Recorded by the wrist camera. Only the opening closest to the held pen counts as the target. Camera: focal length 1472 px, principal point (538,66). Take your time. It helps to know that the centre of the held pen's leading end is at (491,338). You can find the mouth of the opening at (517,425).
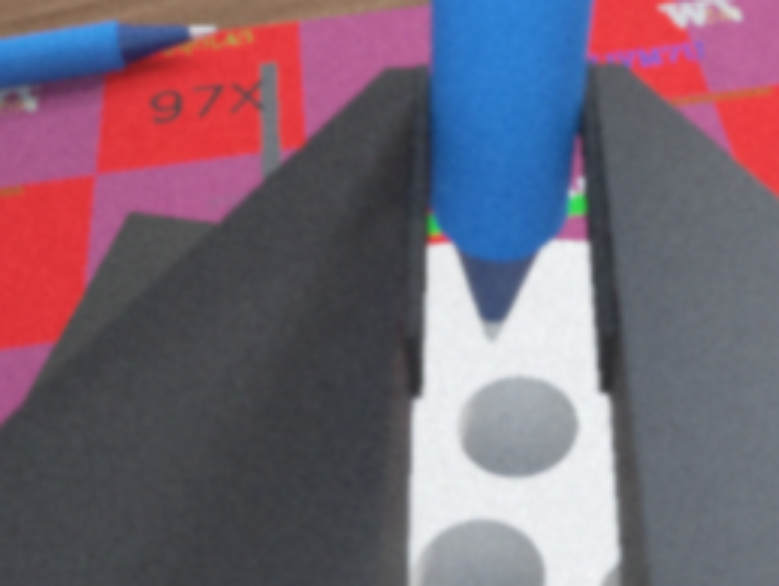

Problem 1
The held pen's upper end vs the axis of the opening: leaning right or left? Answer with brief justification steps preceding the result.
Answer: Lower end at (491,338)
30 mm back along its center line: (504,122)
If it were straight, that would be at (470,77)
The difference has a component of 31.2 px right
At about 13.86 px/mm, that's 31.2 / 13.86 = 2.3 mm
Its upper end leans asin(2.3 / 30) = 4° that way, so its lower end points left
Answer: right
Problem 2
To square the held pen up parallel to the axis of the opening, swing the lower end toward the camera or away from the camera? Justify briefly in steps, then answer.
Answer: If it were straight, the held pen would be seen about 39° from end-on
It's seen about 30° from end-on
Its upper end leans 39 - 30 = 9° toward the camera, so its lower end points away from the camera
Answer: toward
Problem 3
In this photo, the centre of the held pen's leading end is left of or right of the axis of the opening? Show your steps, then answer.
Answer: Lower end at (491,338), opening at (517,425)
Gap along the axis ≈ 11.9 mm
Pushed straight in, it lands at (498,420)
Its miss has a component of 18.9 px left
Scale that way ≈ 10.91 px/mm
Offset = 18.9 / 10.91 = 1.7 mm
Answer: left
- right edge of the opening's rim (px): (579,420)
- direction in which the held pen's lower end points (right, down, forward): [-0.06, 0.65, 0.76]
